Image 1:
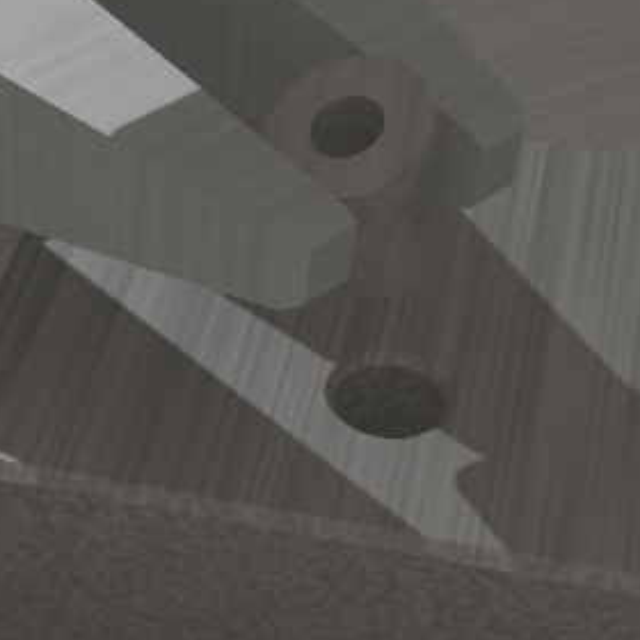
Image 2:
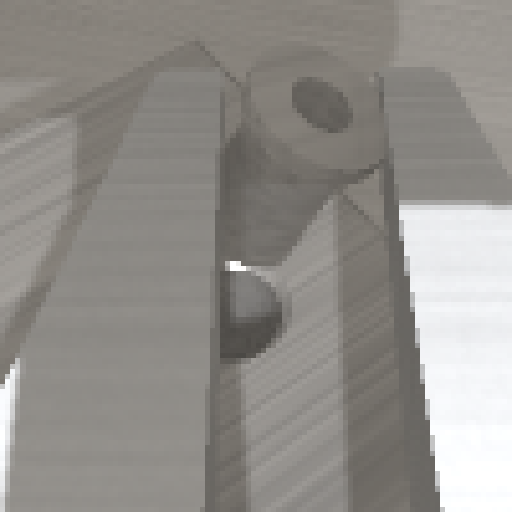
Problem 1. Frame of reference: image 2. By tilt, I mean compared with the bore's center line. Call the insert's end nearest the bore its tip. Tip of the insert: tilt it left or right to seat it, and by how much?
Right by 25°
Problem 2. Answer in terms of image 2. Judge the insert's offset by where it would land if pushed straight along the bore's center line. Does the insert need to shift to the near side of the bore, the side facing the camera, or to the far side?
far
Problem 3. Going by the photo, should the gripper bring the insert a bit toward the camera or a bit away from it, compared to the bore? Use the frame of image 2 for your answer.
A bit away from the camera, 2.5 mm.
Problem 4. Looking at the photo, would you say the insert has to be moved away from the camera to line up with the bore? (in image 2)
Yes
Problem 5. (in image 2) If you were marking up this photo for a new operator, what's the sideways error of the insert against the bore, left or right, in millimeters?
Right, 1.7 mm
